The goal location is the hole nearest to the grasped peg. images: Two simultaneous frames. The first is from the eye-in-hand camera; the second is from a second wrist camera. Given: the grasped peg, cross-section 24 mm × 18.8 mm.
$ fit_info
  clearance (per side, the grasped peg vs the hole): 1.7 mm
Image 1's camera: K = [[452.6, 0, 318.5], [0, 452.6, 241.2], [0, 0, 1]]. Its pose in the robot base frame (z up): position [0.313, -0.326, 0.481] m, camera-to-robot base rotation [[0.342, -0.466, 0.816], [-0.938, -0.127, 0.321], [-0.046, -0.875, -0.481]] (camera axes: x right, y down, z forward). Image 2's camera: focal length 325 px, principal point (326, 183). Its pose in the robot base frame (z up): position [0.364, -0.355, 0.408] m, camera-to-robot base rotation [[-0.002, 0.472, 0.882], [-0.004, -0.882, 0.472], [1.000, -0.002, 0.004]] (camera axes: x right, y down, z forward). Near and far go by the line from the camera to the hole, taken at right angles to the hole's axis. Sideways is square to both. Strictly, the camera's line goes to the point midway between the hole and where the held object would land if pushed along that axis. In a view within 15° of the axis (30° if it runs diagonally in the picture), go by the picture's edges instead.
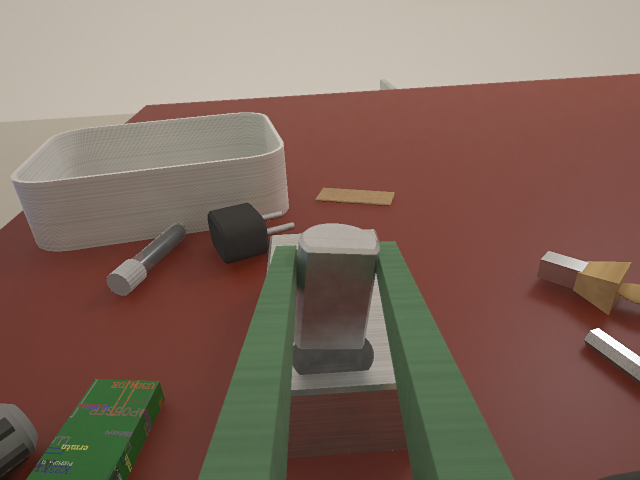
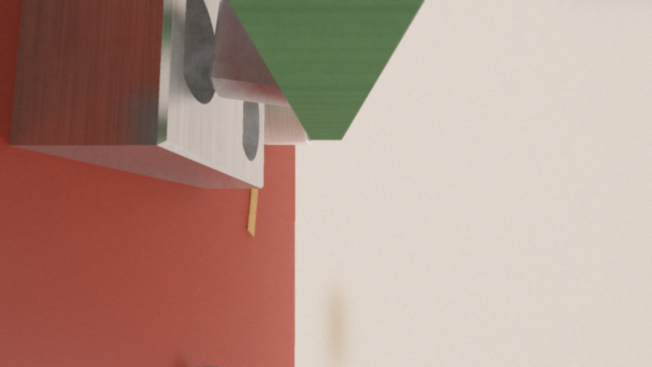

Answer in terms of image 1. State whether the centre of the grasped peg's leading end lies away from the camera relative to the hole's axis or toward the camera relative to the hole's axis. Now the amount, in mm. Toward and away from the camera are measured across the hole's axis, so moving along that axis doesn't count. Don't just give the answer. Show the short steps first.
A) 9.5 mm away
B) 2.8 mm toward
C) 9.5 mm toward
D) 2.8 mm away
Image 1: tip at (328, 337), hole at (332, 353)
Image 2: tip at (220, 49), hole at (199, 47)
Let g be the gap along the axis, d the offset away from image 1's camera, and s the offset to the right in image 1
s ≈ -1.1 mm
In image 1 it looks 5.1 mm out along the axis: 0.73 g + 0.68 d = 5.1
In image 2 it looks 5.1 mm out along the axis: 0.94 g + 0.29 d - 0.17 s = 5.1
Solving: g = 4.4 mm, d = 2.8 mm
Final answer: D
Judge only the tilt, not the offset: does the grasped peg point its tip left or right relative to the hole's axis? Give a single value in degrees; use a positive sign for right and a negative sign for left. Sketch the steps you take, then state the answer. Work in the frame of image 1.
Tip at (328, 337)
30 mm back along its center line: (337, 258)
If it were straight, that would be at (324, 260)
The difference has a component of 13.0 px right
At about 3.35 px/mm, that's 13.0 / 3.35 = 3.9 mm
Its rear end leans asin(3.9 / 30) = 7° that way, so its tip points left
Final answer: -7
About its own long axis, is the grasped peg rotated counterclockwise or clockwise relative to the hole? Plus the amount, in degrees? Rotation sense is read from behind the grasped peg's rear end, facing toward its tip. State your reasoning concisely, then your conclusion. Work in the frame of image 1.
Across its tip, its midline runs from (295, 337) to (360, 338)
Matched to the hole, that would run from (295, 336) to (360, 339)
So it's rolled about 2° counterclockwise
Final answer: Counterclockwise, 2°
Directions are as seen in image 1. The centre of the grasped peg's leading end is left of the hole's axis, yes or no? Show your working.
Tip at (328, 337), hole at (332, 353)
Gap along the axis ≈ 4.3 mm
Pushed straight in, it lands at (328, 347)
Its miss has a component of 3.4 px left
Scale that way ≈ 3.02 px/mm
Offset = 3.4 / 3.02 = 1.1 mm
Final answer: Yes
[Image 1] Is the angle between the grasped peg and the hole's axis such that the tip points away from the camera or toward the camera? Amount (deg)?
Toward, 2°
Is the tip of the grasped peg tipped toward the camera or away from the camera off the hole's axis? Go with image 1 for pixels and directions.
Toward
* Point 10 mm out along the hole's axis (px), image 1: (331, 330)
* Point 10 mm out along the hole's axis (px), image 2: (239, 47)
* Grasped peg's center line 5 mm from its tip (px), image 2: (240, 52)
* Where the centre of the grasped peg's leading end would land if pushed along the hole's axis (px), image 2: (204, 49)
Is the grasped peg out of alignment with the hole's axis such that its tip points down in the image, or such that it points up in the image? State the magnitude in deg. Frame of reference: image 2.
Up, 7°
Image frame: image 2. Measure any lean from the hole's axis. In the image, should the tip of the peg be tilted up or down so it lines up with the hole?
down
